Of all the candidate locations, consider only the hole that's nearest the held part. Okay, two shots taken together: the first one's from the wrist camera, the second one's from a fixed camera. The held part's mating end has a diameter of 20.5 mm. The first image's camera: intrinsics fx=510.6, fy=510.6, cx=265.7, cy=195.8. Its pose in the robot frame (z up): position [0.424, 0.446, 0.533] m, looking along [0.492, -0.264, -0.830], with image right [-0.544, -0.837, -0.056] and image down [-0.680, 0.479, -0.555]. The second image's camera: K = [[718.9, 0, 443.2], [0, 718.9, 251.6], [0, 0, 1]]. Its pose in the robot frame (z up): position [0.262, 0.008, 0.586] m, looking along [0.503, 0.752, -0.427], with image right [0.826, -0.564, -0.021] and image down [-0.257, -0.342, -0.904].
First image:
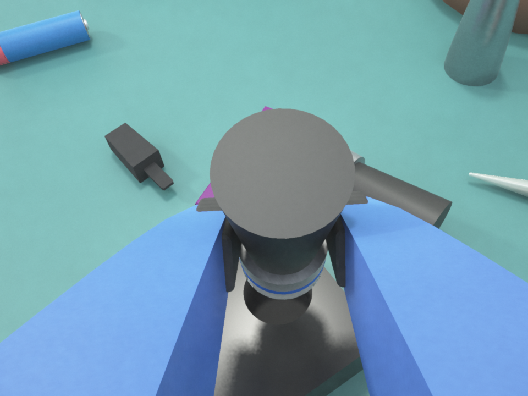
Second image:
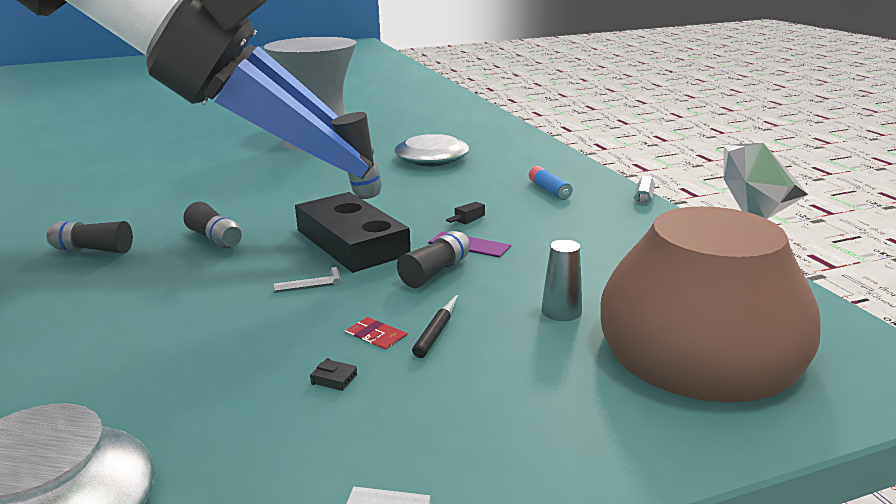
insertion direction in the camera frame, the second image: [0.02, 0.90, 0.43]
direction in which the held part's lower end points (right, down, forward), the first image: [0.03, 0.40, 0.91]
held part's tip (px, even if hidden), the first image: (282, 264)
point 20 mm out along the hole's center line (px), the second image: (374, 199)
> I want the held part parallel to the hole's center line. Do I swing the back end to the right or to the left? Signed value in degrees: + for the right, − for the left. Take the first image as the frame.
-1
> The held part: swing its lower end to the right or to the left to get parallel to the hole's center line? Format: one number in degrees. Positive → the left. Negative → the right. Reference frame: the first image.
-1
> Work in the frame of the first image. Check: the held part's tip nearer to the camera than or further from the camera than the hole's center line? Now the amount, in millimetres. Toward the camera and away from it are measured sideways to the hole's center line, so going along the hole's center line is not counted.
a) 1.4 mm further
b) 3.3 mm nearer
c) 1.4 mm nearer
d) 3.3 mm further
b
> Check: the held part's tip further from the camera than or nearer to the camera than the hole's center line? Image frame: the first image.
nearer
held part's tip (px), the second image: (369, 194)
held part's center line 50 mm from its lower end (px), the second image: (350, 124)
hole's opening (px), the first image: (277, 291)
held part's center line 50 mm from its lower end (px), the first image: (282, 180)
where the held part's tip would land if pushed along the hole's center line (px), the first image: (285, 301)
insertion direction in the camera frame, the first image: [0.06, 0.56, 0.83]
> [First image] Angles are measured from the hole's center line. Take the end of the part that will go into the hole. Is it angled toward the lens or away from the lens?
Away from the lens
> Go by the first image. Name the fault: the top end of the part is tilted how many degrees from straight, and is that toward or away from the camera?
10 degrees toward the camera
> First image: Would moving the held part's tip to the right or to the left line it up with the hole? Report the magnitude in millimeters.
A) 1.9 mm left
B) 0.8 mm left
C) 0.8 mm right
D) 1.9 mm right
A
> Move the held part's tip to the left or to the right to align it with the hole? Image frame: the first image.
left
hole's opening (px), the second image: (376, 226)
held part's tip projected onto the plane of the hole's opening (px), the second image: (371, 227)
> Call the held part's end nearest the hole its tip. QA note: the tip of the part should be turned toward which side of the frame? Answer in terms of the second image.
Left
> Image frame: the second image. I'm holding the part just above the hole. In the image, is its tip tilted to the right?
Yes
